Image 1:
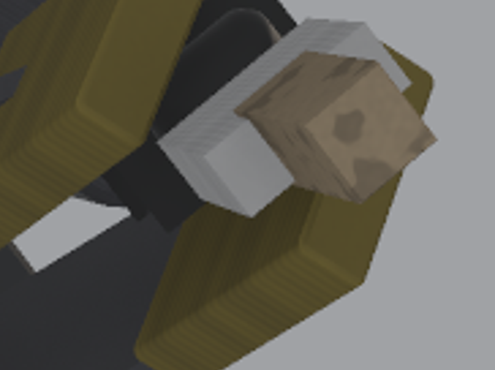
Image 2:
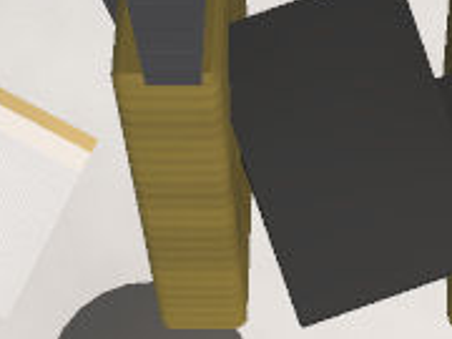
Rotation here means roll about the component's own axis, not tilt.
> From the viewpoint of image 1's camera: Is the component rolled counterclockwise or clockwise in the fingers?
clockwise
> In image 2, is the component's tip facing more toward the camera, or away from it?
away
